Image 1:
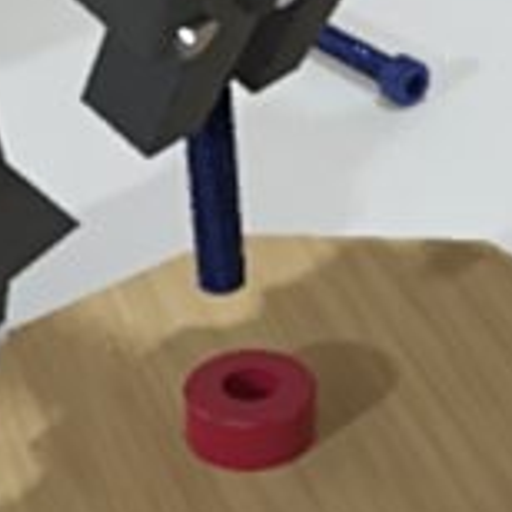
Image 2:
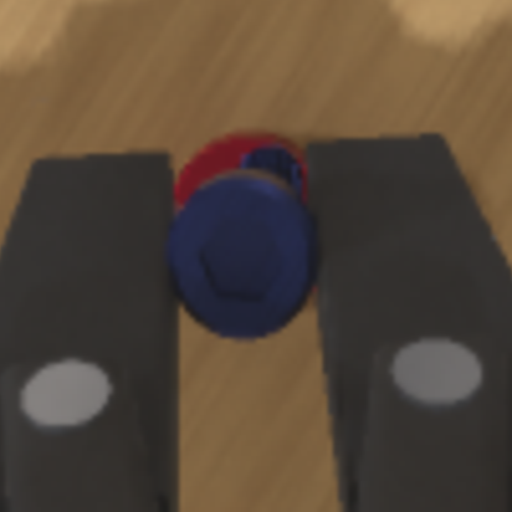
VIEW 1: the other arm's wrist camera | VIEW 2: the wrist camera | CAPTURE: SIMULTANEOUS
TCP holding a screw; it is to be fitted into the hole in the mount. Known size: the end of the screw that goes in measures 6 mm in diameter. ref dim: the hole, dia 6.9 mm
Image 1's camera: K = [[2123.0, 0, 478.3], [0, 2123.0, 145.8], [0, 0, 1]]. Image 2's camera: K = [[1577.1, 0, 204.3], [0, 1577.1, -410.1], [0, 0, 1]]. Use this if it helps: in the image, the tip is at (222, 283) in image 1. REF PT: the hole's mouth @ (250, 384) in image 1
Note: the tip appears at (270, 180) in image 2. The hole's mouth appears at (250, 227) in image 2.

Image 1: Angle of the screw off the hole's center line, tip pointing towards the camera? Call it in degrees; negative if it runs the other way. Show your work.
Tip at (222, 283)
20 mm back along its center line: (209, 133)
If it were straight, that would be at (216, 131)
The difference has a component of 1.9 px nearer to the camera
At about 4.21 px/mm, that's 1.9 / 4.21 = 0.5 mm
Its back end leans asin(0.5 / 20) = 1° that way, so its tip points further from the camera
Answer: -1

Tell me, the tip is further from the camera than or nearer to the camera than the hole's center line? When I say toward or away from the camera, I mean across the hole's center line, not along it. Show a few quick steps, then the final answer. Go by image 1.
Tip at (222, 283), hole at (250, 384)
Gap along the axis ≈ 11.0 mm
Pushed straight in, it lands at (225, 361)
Its miss has a component of 24.2 px further from the camera
Scale that way ≈ 4.83 px/mm
Offset = 24.2 / 4.83 = 5.0 mm
Answer: Further

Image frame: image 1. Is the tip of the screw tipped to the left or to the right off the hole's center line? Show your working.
Tip at (222, 283)
20 mm back along its center line: (209, 133)
If it were straight, that would be at (216, 131)
The difference has a component of 6.2 px to the left
At about 9.01 px/mm, that's 6.2 / 9.01 = 0.7 mm
Its back end leans asin(0.7 / 20) = 2° that way, so its tip points to the right
Answer: Right

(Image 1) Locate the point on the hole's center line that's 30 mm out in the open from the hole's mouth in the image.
(242, 159)

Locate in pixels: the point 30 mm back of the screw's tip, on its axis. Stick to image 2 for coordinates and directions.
(250, 234)

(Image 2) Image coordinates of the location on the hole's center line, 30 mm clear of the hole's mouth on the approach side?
(243, 294)

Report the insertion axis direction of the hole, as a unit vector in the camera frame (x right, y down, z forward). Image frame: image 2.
[0.05, 0.23, 0.97]

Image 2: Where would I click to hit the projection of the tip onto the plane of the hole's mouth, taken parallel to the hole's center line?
(271, 164)
